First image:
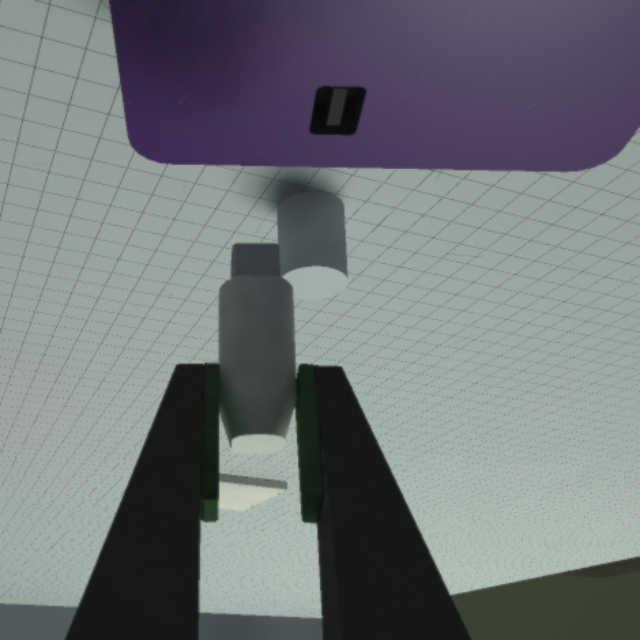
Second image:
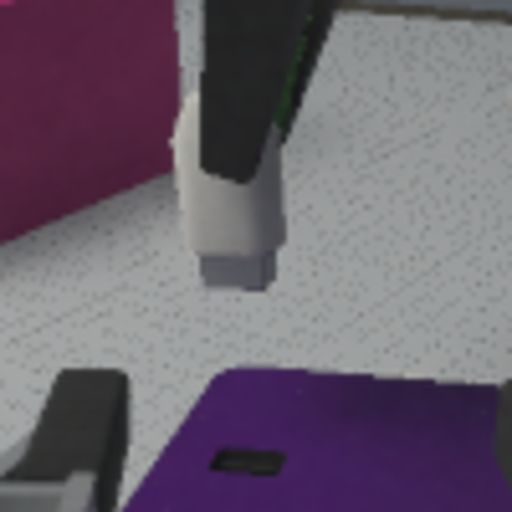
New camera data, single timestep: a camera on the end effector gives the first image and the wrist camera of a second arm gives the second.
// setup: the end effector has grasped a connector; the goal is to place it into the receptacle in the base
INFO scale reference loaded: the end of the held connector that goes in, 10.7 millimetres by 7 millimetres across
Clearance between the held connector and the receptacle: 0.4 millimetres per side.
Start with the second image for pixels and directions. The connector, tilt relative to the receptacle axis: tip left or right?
Right

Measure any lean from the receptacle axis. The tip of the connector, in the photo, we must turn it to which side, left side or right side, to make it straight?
left

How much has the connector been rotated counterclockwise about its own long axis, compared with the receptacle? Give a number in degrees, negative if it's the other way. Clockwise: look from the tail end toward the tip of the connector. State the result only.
0

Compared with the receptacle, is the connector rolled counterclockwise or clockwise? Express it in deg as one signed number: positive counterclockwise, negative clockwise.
0

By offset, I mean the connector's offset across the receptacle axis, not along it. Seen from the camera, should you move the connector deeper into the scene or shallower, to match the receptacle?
Shallower

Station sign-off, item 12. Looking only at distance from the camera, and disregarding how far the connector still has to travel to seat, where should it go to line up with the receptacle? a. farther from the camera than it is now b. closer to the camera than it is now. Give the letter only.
b
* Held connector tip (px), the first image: (254, 259)
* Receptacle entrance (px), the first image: (337, 111)
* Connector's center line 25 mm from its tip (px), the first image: (257, 415)
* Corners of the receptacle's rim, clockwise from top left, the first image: (316, 85), (367, 86), (355, 135), (308, 134)
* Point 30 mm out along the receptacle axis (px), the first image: (345, 279)
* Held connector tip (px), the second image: (240, 282)
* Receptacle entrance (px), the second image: (248, 461)
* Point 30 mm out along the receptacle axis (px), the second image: (238, 283)
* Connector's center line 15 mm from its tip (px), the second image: (230, 190)
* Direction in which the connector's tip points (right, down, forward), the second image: [0.09, 0.88, 0.46]
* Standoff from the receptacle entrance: 24.7 mm
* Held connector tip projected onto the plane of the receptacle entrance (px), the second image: (247, 420)
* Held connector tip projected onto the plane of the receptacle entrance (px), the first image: (253, 126)
